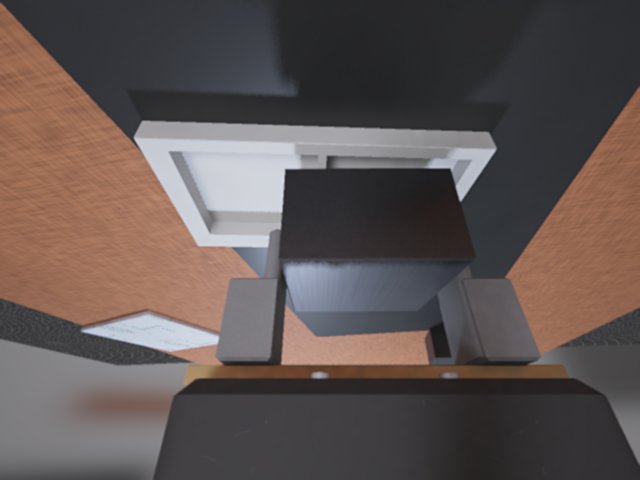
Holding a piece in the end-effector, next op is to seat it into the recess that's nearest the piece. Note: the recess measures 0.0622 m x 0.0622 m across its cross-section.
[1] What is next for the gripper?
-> Tilt the piece's rear end 4° toward the camera, pivoting on its leading end. Turn it 2° clockwise, as seen from its rear end. Move the piece 12.4 mm right and 16.0 mm away from the camera. Then slide it straight in.
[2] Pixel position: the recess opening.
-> [383, 204]
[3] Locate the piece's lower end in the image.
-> [358, 212]
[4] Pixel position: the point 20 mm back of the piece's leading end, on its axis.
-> [361, 253]
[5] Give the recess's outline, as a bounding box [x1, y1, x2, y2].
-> [320, 155, 472, 238]
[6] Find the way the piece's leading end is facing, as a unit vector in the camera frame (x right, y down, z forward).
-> [-0.01, -0.88, 0.47]
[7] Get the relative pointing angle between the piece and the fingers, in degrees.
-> 5
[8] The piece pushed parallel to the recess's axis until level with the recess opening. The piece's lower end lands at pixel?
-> [355, 187]
